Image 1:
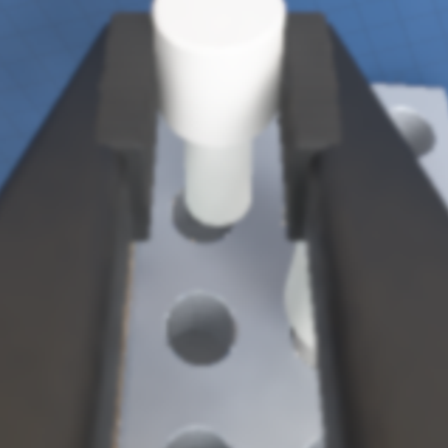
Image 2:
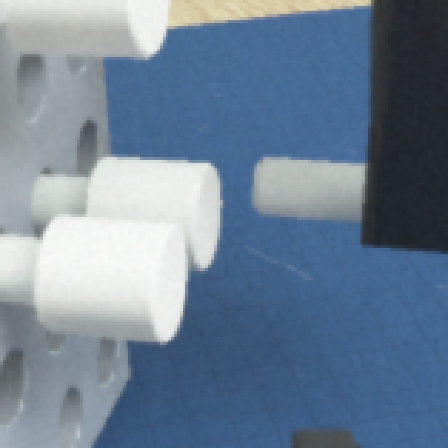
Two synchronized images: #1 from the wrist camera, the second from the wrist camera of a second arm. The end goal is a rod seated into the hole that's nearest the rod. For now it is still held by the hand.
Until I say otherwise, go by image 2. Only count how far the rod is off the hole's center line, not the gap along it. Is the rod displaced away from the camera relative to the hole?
Yes

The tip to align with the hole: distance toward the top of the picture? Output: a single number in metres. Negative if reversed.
+0.004

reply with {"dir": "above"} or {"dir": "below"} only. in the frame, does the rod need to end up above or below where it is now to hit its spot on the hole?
{"dir": "above"}

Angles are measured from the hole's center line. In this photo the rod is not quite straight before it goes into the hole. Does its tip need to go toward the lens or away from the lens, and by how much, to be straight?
Away from the lens, 7°

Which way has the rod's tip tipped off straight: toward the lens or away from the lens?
Toward the lens, by 7°.

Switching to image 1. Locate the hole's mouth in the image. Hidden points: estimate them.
(201, 327)

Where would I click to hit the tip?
(218, 201)

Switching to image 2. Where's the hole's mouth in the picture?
(89, 153)

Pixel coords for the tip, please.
(255, 185)

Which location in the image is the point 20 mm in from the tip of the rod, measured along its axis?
(359, 193)

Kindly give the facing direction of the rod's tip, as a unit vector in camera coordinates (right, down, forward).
[-0.98, -0.08, 0.18]

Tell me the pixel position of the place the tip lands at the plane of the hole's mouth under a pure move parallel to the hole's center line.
(91, 174)

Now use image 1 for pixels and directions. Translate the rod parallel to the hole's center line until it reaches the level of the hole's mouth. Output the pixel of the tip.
(201, 302)

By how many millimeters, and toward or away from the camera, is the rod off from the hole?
5 mm away from the camera.

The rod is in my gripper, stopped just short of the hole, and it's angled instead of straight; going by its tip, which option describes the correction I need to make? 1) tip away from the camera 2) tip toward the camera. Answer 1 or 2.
1

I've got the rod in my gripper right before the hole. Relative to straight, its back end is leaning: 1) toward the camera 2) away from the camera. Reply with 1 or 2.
2
